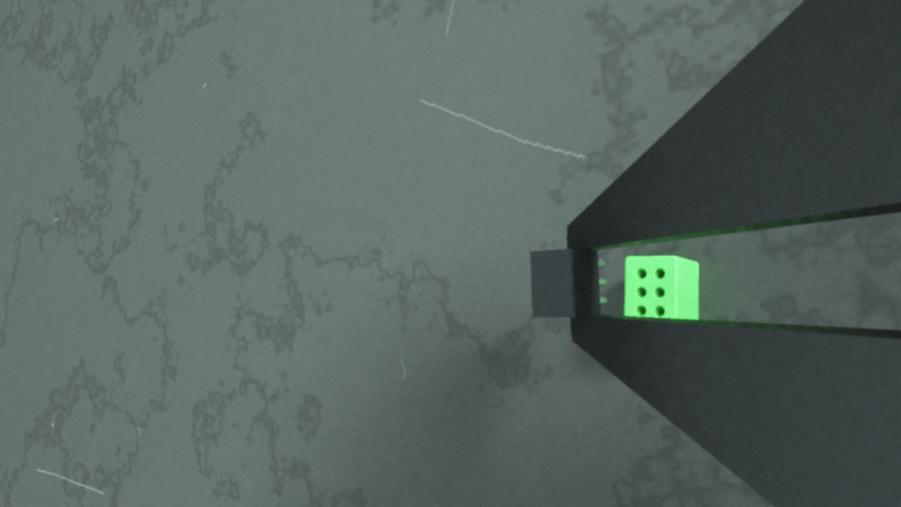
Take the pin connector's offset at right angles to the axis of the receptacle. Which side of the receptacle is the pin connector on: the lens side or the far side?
the far side
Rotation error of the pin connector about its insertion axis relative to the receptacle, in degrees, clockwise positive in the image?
-2
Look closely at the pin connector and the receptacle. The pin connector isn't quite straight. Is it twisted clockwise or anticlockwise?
anticlockwise
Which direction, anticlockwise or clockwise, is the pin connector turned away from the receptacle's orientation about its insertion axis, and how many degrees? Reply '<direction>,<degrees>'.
anticlockwise,2
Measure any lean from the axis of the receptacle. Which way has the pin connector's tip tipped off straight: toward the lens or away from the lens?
Away from the lens, by 2°.
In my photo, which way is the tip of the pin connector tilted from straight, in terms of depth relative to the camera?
Away from the camera
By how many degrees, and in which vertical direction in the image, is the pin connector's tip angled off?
4° up
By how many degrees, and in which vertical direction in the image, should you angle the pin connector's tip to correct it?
4° down
